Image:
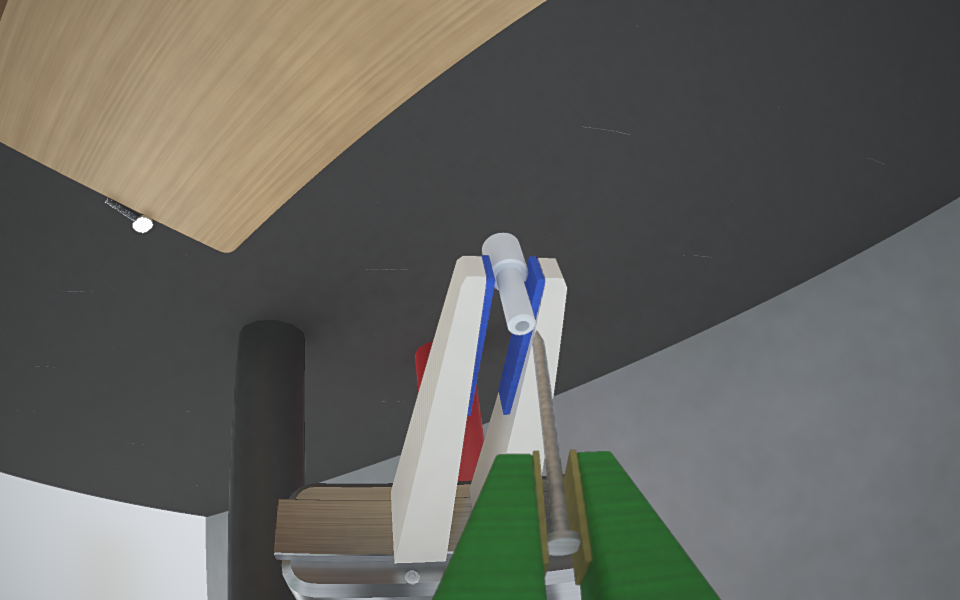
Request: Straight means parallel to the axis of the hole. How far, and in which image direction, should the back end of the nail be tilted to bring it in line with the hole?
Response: 6° to the right

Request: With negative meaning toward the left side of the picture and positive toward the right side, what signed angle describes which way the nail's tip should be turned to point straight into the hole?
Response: -6°

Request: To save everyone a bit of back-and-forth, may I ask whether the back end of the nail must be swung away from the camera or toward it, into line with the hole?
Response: Away

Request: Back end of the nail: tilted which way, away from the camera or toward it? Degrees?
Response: Toward the camera, 7°

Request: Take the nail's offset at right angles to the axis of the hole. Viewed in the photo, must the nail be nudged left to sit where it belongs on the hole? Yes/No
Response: Yes

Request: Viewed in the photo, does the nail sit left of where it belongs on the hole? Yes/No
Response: No

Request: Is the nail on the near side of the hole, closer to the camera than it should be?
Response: Yes

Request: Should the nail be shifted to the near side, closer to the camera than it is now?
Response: No
